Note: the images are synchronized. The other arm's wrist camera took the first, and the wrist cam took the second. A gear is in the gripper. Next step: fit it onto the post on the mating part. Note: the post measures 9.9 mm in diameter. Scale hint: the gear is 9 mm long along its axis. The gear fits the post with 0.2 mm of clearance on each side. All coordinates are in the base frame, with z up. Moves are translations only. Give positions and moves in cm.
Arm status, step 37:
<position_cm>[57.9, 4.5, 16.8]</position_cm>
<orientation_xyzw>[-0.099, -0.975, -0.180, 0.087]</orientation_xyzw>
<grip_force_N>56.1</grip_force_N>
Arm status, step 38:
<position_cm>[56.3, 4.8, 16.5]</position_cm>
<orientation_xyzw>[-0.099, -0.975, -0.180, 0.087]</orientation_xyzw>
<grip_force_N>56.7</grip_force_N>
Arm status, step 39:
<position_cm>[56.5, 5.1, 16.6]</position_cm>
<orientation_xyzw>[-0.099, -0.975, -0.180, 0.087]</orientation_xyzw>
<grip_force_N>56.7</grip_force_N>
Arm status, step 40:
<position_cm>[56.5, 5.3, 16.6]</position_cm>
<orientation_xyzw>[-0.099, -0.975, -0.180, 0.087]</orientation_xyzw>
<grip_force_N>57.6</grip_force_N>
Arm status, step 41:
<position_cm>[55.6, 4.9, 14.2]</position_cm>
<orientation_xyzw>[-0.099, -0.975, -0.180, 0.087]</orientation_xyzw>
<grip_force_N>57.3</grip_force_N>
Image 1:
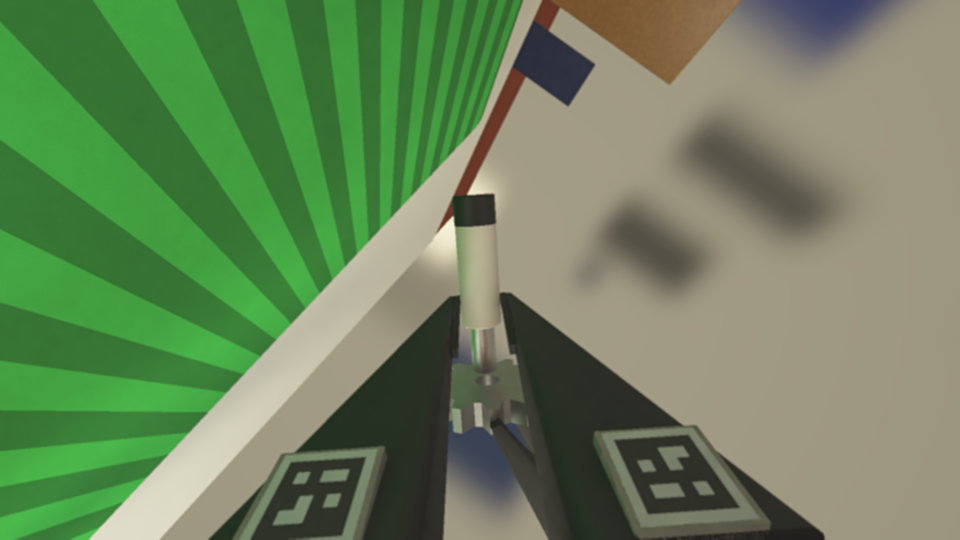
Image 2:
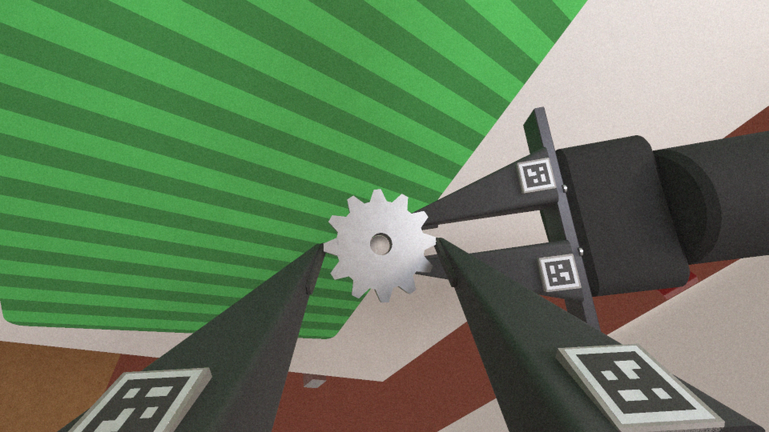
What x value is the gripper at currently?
55.6 cm
